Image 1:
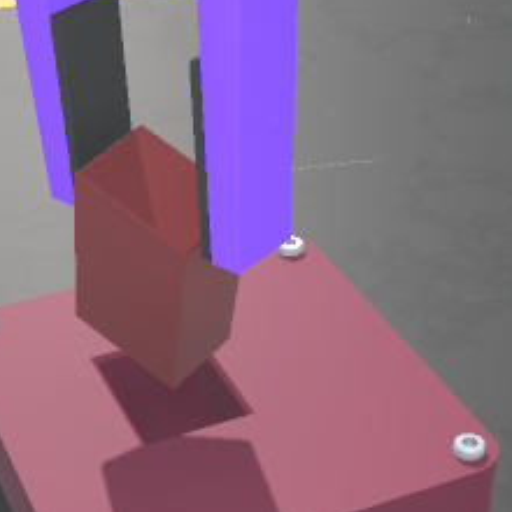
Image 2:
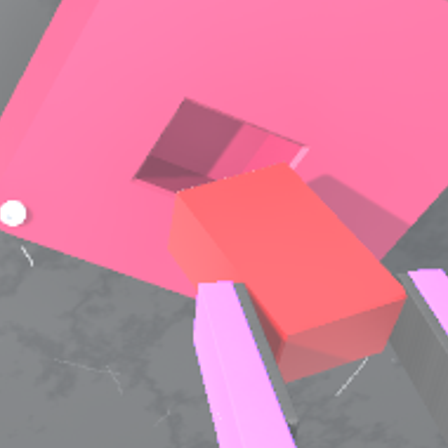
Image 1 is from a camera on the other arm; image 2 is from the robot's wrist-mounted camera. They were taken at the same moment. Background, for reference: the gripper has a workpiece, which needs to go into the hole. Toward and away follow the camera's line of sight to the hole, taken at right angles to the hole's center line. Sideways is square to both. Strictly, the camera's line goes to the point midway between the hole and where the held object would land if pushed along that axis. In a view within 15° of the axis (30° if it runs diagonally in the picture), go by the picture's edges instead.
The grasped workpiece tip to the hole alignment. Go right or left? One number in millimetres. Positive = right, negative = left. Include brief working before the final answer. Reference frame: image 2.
Leading end at (223, 204), hole at (218, 165)
Gap along the axis ≈ 12.0 mm
Pushed straight in, it lands at (209, 170)
Its miss has a component of 11.0 px left
Scale that way ≈ 5.28 px/mm
Offset = 11.0 / 5.28 = 2.1 mm
Answer: 2.1
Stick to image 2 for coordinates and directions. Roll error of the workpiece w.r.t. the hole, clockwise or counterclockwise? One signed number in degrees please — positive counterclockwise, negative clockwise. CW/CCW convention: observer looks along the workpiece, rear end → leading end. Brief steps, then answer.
Across its leading end, its midline runs from (172, 219) to (274, 190)
Matched to the hole, that would run from (181, 198) to (263, 210)
So it's rolled about 28° counterclockwise
Answer: 28
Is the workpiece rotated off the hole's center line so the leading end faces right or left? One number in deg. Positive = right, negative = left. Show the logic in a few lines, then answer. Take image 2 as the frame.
Leading end at (223, 204)
30 mm back along its center line: (319, 322)
If it were straight, that would be at (269, 311)
The difference has a component of 42.6 px right
At about 6.47 px/mm, that's 42.6 / 6.47 = 6.6 mm
Its rear end leans asin(6.6 / 30) = 13° that way, so its leading end points left
Answer: -13
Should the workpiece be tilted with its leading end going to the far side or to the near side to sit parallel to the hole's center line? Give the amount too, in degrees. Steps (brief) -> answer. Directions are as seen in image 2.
Leading end at (223, 204)
30 mm back along its center line: (319, 322)
If it were straight, that would be at (269, 311)
The difference has a component of 35.1 px to the far side
At about 4.42 px/mm, that's 35.1 / 4.42 = 7.9 mm
Its rear end leans asin(7.9 / 30) = 15° that way, so its leading end points to the near side
Answer: 15° to the far side
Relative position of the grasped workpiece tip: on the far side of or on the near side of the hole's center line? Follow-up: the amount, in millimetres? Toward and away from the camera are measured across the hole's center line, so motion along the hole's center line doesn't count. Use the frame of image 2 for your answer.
0.3 mm to the far side
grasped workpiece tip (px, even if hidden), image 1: (152, 328)
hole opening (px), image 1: (170, 384)
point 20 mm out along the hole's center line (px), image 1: (161, 289)
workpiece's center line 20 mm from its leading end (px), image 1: (158, 252)
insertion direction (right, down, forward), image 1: [0.01, 0.72, 0.69]
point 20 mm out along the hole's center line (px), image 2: (245, 224)
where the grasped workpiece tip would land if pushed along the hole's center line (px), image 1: (158, 384)
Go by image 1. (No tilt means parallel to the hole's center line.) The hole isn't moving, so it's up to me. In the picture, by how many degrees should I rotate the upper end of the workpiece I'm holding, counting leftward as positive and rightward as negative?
6°
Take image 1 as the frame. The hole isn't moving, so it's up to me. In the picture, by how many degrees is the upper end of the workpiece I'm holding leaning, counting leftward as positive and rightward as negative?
-6°
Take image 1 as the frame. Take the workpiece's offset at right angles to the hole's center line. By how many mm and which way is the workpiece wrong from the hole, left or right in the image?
2.1 mm left
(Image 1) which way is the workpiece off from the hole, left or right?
left
